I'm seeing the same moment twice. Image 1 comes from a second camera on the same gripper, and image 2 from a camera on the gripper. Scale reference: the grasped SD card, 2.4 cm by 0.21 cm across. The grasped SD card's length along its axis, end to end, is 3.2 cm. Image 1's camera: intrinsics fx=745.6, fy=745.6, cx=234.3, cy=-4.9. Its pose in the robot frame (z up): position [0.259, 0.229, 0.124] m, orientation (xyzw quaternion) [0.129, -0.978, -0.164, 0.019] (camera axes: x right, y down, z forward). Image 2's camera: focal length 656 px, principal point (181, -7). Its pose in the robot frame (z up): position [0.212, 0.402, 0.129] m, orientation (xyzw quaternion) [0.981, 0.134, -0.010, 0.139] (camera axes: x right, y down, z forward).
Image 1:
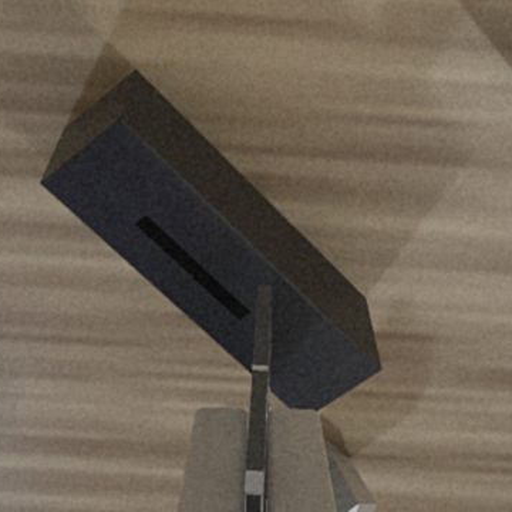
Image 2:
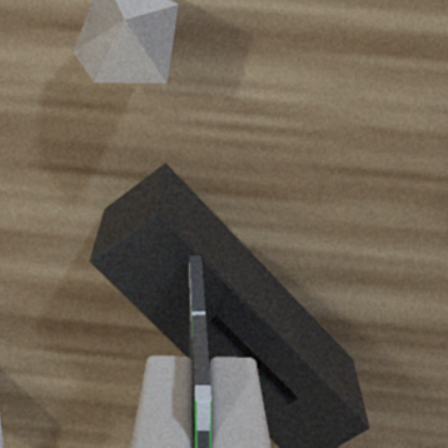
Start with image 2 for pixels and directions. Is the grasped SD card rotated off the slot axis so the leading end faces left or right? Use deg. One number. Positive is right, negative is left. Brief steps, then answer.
Leading end at (195, 314)
20 mm back along its center line: (199, 404)
If it were straight, that would be at (190, 410)
The difference has a component of 9.3 px right
At about 6.54 px/mm, that's 9.3 / 6.54 = 1.4 mm
Its rear end leans asin(1.4 / 20) = 4° that way, so its leading end points left
Answer: -4
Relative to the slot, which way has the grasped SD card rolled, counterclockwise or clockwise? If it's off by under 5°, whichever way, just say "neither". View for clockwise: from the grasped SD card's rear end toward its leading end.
clockwise
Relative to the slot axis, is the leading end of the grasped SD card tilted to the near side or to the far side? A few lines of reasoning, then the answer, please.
If it were straight, the grasped SD card would be seen about 42° from end-on
It's seen about 38° from end-on
Its rear end leans 42 - 38 = 4° to the near side, so its leading end points to the far side
Answer: far side
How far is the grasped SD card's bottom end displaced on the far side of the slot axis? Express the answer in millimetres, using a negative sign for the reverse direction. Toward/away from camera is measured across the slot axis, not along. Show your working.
Image 2: leading end at (195, 314), slot at (253, 361)
Image 1: leading end at (264, 342), slot at (194, 269)
Let g be the gap along the axis, d the offset away from image 2's camera, and s the offset to the right in image 2
s ≈ -10.7 mm
In image 2 it looks -7.6 mm out along the axis: 0.71 g + 0.71 d + 0.04 s = -7.6
In image 1 it looks 10.1 mm out along the axis: 0.63 g - 0.77 d + 0.09 s = 10.1
Solving: g = 2.3 mm, d = -12.4 mm
Answer: -12.4
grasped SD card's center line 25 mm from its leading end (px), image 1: (256, 501)
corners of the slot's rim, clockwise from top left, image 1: (134, 223), (146, 214), (251, 312), (239, 320)
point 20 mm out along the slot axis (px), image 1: (185, 371)
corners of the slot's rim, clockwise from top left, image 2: (206, 322), (216, 315), (299, 398), (288, 404)
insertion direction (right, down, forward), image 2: [0.06, -0.27, 0.96]
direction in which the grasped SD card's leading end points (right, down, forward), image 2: [-0.01, -0.21, 0.98]
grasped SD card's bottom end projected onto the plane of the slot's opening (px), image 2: (195, 305)
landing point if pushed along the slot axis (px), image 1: (263, 331)
